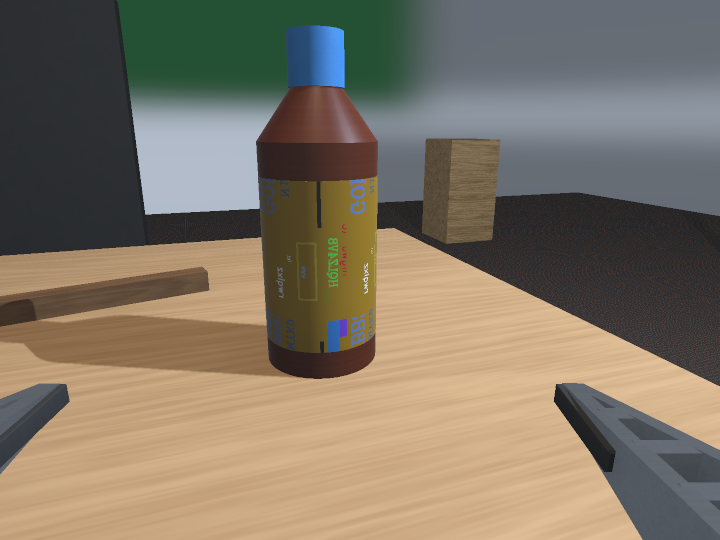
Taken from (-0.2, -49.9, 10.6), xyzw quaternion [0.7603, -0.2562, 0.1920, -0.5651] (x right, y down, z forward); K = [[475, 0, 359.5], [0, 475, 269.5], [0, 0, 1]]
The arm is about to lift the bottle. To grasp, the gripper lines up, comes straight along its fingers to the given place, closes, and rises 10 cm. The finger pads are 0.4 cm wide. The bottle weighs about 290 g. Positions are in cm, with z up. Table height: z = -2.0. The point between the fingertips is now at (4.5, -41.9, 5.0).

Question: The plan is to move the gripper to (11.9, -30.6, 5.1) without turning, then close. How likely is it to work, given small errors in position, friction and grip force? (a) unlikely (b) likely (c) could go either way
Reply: a
